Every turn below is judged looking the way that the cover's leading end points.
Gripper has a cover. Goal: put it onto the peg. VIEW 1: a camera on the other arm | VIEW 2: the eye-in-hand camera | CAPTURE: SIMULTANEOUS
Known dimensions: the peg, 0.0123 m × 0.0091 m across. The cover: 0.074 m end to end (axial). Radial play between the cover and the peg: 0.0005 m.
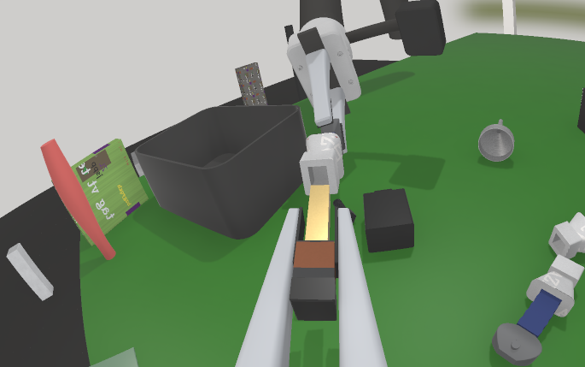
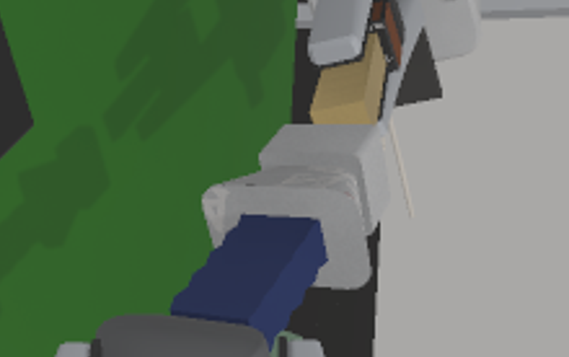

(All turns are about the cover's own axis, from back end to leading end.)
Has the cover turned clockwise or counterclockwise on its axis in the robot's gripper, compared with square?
Counterclockwise
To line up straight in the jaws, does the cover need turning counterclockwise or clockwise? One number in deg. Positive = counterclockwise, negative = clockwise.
-12
